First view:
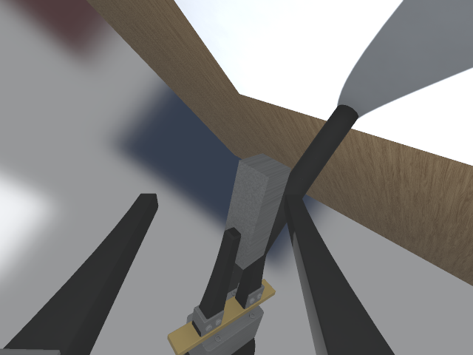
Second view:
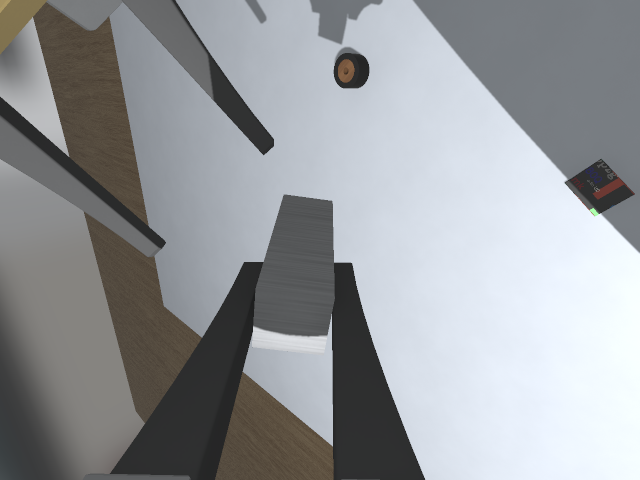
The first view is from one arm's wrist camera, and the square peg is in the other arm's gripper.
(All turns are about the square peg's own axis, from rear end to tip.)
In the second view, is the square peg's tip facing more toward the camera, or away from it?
away

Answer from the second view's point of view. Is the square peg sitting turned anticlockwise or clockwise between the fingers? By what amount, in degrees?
clockwise, 8 deg

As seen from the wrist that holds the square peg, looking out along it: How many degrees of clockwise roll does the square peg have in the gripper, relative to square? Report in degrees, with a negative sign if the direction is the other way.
8
